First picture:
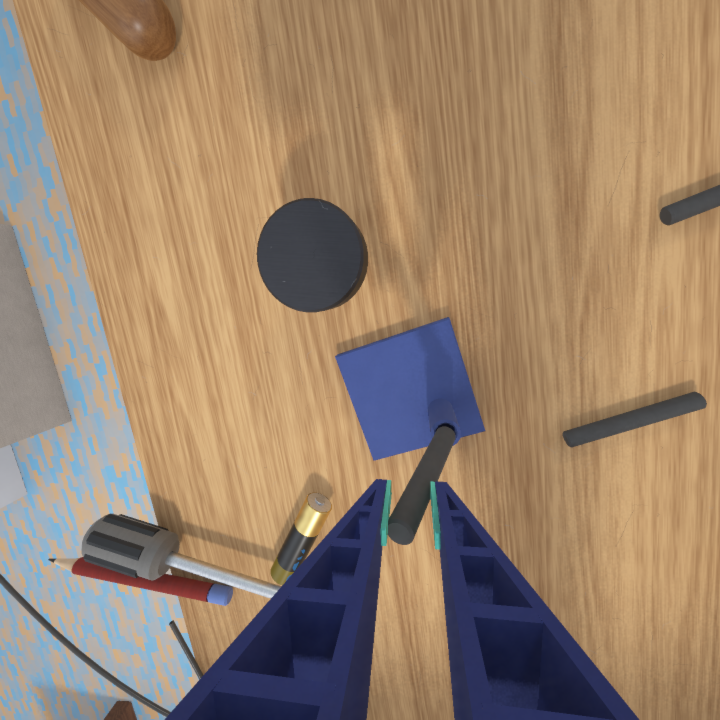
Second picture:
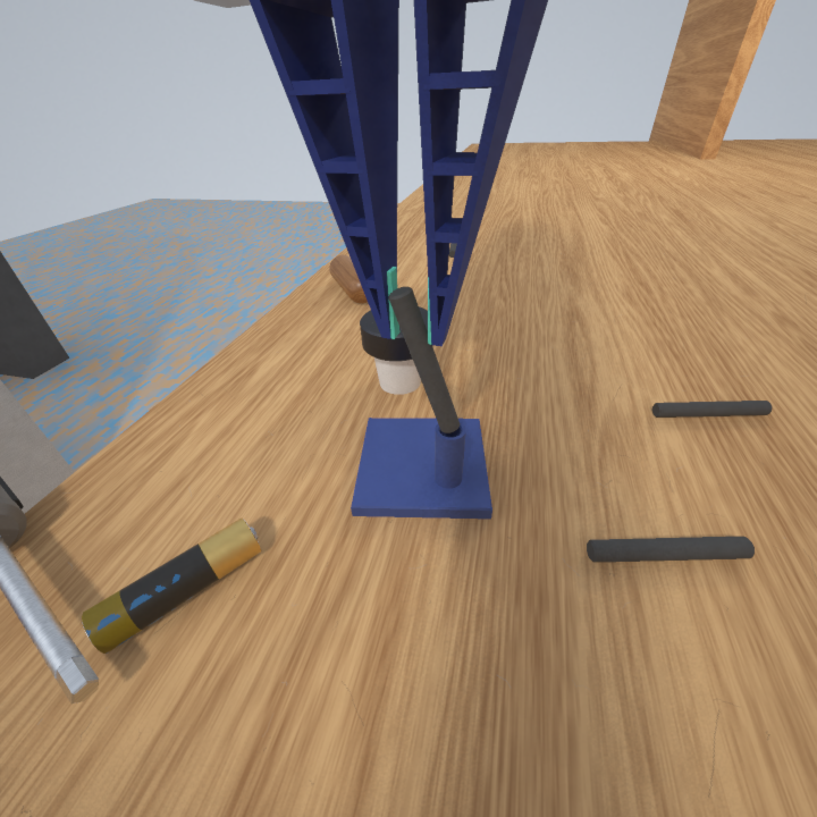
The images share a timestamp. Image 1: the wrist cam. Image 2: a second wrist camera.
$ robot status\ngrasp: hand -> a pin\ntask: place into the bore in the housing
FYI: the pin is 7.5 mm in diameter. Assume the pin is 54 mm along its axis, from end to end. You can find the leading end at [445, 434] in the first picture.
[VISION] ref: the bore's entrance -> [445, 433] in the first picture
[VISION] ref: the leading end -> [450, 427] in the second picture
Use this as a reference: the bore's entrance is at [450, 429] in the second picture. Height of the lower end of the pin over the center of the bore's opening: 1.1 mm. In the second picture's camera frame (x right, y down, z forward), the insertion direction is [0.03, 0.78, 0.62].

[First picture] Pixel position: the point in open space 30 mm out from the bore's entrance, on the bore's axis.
[454, 473]

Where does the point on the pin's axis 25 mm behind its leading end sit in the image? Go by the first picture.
[429, 470]

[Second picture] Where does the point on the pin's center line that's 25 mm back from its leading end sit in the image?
[429, 372]

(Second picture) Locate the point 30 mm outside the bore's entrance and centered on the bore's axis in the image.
[453, 359]

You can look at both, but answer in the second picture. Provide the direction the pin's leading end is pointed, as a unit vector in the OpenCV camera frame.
[0.33, 0.76, 0.56]

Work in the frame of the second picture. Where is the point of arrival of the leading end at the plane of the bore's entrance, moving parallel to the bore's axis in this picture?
[450, 429]

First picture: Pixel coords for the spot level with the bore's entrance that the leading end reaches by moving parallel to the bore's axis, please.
[445, 433]

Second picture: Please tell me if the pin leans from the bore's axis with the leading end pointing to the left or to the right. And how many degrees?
18 deg right

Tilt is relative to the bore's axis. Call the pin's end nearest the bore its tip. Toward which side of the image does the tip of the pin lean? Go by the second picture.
Right

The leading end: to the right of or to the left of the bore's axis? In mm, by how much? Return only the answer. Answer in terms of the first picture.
0.0 mm

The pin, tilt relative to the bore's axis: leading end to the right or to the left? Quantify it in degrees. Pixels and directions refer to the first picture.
18 deg right

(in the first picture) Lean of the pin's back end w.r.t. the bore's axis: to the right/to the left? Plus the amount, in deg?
18 deg left
